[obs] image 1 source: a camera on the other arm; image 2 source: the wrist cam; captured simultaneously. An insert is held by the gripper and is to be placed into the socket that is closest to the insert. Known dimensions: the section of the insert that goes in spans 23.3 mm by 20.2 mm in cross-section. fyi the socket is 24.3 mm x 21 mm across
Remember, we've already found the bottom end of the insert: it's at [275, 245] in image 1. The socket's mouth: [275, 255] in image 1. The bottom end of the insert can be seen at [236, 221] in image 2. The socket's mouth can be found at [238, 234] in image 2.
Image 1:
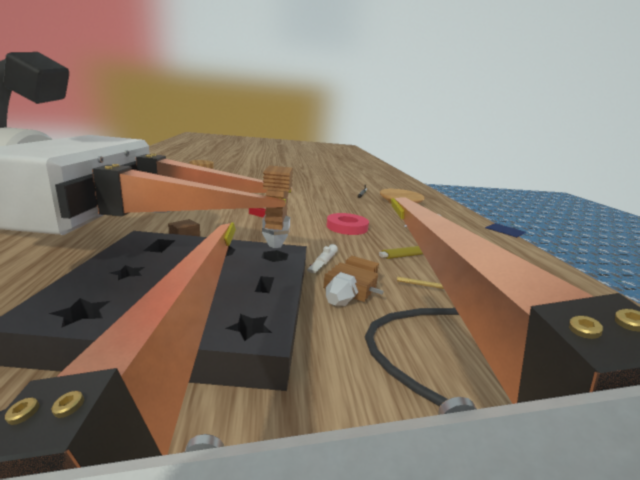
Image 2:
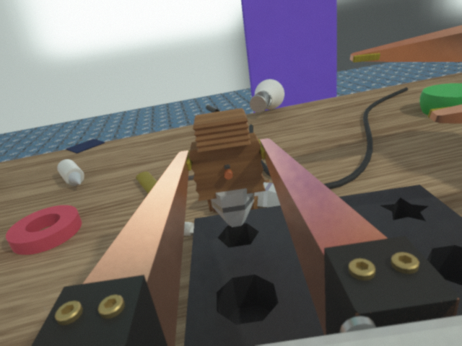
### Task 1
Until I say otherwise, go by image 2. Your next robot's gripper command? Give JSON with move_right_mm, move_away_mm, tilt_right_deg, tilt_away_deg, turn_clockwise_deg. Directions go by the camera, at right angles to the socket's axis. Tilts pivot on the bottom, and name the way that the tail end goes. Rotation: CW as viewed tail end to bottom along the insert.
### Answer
{"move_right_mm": 0.0, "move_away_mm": 0.0, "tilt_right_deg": 0, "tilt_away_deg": 0, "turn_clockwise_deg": 0}
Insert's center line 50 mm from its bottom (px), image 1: [278, 184]
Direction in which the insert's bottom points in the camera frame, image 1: [-0.09, 0.93, 0.36]
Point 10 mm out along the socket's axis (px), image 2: [235, 220]
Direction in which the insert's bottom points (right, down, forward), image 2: [0.14, 0.90, 0.42]
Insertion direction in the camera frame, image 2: [0.14, 0.90, 0.42]
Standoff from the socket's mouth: 9.0 mm
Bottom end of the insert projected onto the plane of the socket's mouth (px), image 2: [238, 234]
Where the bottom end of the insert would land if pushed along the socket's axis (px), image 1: [275, 255]
